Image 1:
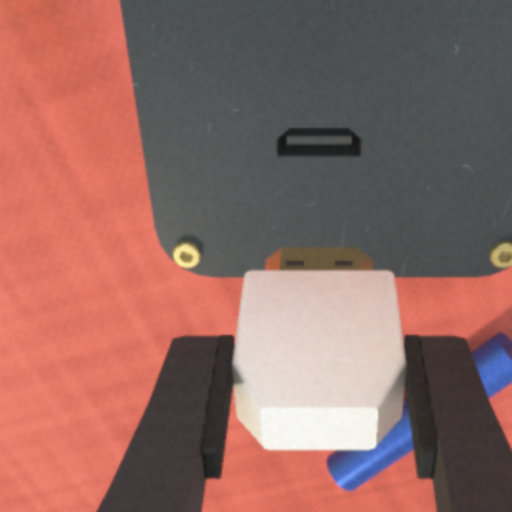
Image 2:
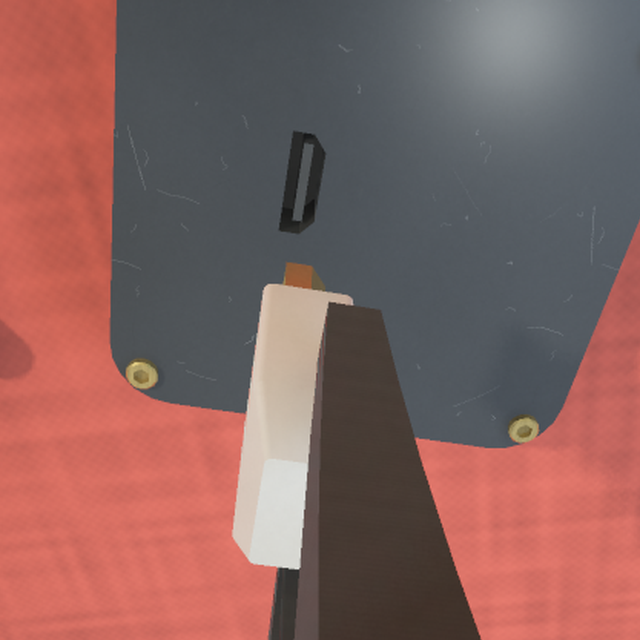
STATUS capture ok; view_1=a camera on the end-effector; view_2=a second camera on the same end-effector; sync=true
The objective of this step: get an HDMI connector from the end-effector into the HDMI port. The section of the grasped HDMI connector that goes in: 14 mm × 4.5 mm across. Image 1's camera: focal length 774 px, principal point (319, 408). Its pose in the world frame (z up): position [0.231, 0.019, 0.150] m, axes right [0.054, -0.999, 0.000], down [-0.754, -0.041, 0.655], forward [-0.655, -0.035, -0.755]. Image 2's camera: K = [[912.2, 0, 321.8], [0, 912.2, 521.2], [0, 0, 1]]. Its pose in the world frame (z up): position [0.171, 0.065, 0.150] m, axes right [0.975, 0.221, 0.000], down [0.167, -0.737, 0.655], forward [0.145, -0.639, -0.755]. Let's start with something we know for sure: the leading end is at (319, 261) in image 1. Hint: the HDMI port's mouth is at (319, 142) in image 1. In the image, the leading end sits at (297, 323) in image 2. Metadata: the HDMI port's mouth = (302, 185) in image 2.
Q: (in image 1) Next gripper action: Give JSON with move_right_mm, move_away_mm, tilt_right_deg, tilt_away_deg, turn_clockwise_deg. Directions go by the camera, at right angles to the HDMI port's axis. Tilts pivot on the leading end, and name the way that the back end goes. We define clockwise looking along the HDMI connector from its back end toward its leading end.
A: {"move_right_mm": 0.0, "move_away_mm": 0.1, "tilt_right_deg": 0, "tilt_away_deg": 0, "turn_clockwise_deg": 0}
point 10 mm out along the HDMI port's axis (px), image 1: (319, 166)
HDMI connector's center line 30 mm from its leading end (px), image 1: (319, 411)
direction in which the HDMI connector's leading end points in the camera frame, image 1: [0.00, -0.66, 0.76]
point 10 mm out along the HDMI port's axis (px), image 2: (301, 213)
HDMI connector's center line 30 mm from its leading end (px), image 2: (290, 496)
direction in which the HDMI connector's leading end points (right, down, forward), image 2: [0.00, -0.66, 0.76]
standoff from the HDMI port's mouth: 40.0 mm
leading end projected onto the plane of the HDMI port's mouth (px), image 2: (303, 185)
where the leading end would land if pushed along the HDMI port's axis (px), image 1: (319, 141)
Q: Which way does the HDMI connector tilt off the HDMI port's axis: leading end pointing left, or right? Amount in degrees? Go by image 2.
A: 0 deg
